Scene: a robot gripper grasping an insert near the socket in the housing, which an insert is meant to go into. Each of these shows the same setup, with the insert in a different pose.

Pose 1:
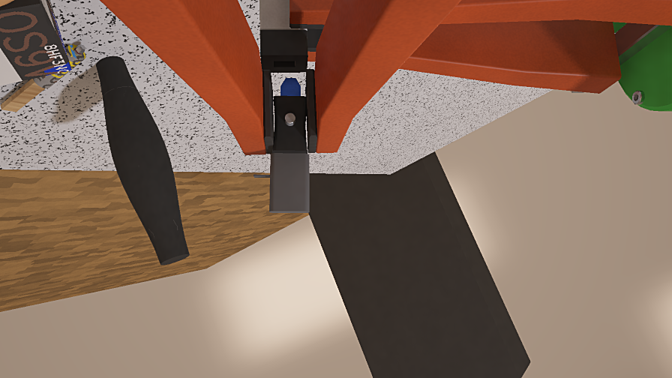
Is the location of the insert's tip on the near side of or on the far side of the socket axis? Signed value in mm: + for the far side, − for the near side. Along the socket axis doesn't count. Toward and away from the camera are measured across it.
0.1
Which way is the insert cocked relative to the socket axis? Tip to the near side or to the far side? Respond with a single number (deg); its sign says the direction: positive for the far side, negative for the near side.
-2
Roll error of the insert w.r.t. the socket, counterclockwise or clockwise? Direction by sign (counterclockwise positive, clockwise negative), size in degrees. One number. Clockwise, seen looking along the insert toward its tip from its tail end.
1
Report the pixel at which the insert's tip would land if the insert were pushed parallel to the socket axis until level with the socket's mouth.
[290, 64]
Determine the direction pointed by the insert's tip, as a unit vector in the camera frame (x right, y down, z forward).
[-0.01, -0.98, 0.20]

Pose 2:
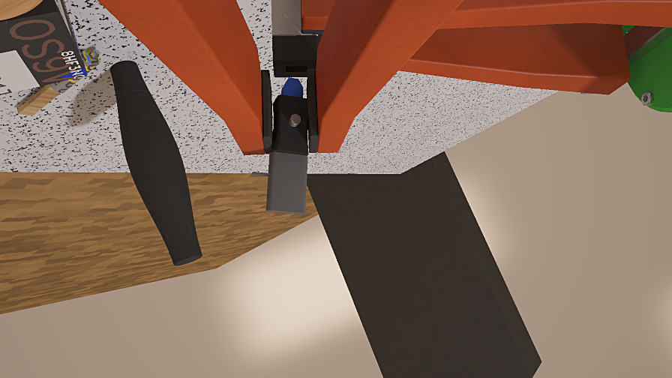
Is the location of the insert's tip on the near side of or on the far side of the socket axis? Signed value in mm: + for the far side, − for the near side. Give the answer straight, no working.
-2.8
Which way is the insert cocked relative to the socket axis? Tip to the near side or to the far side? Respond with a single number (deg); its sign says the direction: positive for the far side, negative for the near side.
-3
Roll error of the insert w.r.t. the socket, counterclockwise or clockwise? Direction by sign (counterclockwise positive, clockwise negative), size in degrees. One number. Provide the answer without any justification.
-14
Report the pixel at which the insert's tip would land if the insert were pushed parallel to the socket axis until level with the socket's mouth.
[292, 64]
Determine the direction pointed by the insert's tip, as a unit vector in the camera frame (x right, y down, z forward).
[0.04, -0.98, 0.19]
